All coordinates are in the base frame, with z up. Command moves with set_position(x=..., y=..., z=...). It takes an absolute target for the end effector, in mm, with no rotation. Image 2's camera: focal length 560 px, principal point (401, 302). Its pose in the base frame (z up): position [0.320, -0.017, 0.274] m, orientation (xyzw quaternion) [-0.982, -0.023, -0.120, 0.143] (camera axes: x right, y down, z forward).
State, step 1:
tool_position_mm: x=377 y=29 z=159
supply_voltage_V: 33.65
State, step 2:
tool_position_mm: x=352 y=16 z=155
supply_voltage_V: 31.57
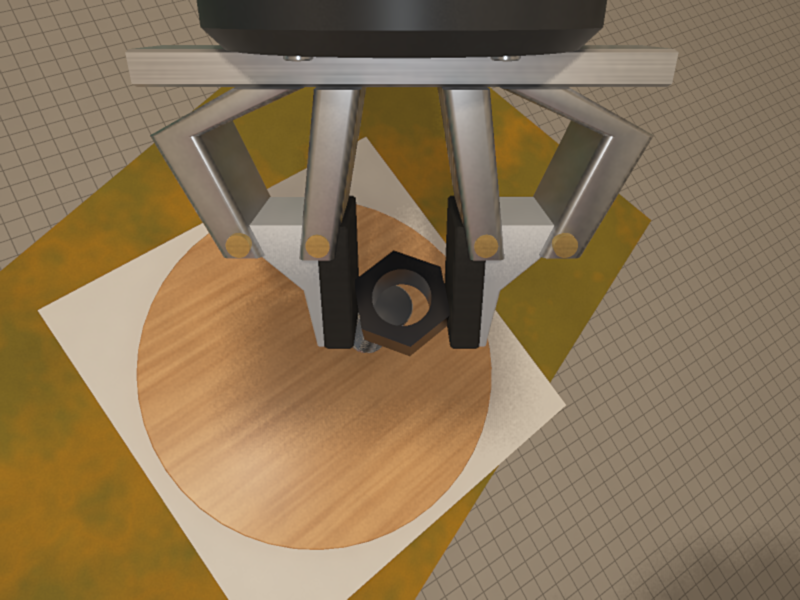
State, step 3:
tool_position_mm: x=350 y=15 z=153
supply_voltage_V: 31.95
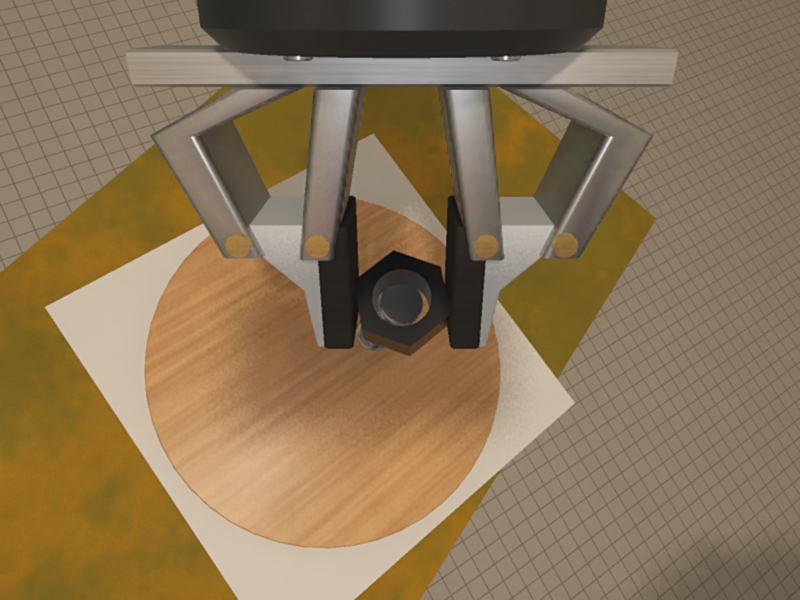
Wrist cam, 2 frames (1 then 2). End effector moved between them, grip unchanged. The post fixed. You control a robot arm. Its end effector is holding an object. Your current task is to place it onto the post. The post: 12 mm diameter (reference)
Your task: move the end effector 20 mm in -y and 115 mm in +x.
set_position(x=465, y=-5, z=153)
